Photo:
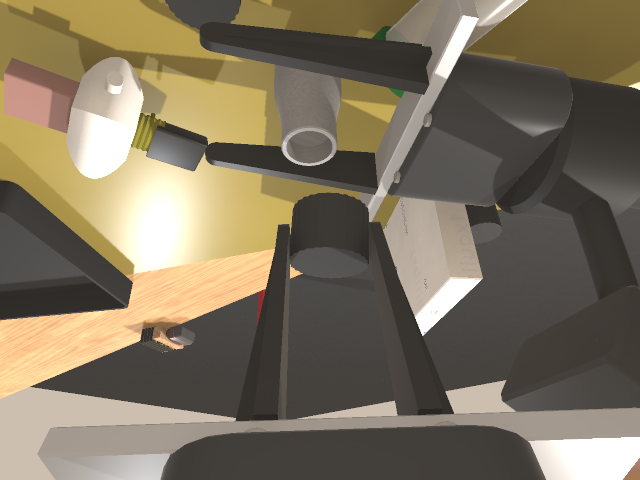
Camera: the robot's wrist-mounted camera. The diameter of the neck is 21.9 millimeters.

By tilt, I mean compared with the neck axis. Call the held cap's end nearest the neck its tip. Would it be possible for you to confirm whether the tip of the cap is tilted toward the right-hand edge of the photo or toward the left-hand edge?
It is tilted toward the right-hand edge.
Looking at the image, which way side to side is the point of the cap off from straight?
Right
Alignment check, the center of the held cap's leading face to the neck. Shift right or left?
left
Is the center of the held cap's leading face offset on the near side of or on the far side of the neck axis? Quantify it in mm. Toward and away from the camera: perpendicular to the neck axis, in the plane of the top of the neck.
near side, 1.0 mm
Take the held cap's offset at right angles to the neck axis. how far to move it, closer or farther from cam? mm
farther, 1.0 mm
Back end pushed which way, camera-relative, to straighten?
Toward the camera.
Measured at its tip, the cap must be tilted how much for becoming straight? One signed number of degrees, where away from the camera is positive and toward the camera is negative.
+5°
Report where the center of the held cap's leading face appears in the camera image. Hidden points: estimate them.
[330, 212]
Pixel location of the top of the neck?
[309, 147]
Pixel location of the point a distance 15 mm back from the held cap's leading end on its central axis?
[329, 251]
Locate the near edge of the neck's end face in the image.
[308, 127]
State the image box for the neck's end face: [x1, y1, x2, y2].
[282, 128, 336, 165]
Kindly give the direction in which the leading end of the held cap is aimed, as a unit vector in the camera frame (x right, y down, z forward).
[0.05, -0.90, 0.42]
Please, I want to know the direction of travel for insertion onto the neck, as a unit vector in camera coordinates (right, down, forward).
[-0.03, -0.86, 0.51]
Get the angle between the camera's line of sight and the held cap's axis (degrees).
61°
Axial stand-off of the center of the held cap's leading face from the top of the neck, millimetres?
31.6 mm
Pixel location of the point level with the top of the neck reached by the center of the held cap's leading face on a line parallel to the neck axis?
[326, 145]
